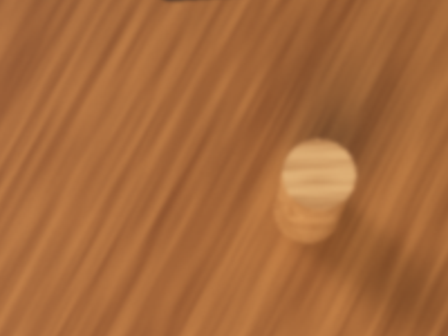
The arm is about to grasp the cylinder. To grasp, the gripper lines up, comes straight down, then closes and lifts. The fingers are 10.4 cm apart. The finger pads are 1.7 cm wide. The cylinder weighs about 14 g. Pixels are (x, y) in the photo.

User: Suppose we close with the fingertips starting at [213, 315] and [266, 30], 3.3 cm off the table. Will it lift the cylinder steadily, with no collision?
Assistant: No
